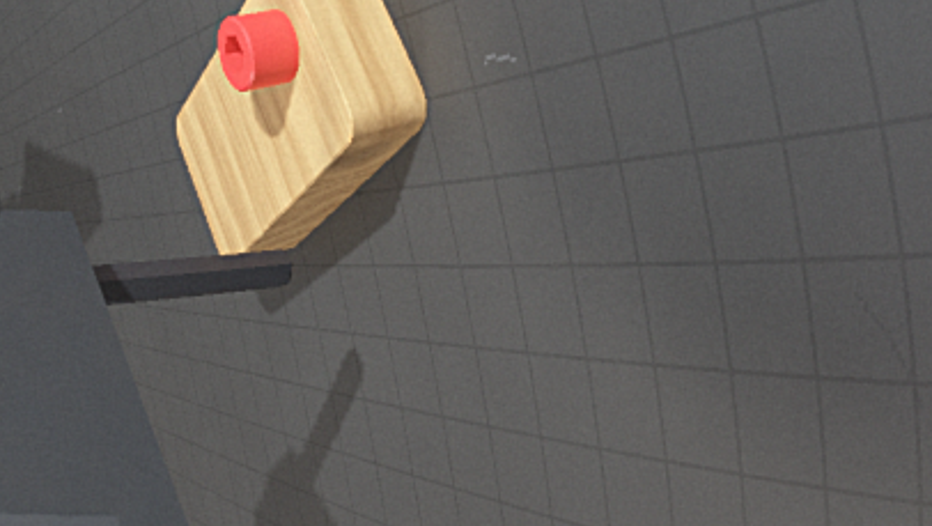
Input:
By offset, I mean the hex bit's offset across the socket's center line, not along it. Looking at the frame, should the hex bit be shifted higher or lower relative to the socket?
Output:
Higher
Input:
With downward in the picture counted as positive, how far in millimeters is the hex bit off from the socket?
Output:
+32.9 mm
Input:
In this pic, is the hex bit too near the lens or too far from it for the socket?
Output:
Too near
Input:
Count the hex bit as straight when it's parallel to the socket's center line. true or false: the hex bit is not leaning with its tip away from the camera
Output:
false
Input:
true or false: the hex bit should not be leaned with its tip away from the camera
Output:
true
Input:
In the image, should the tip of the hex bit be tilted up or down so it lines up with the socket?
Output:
up
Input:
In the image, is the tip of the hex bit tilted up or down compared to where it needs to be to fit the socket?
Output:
down
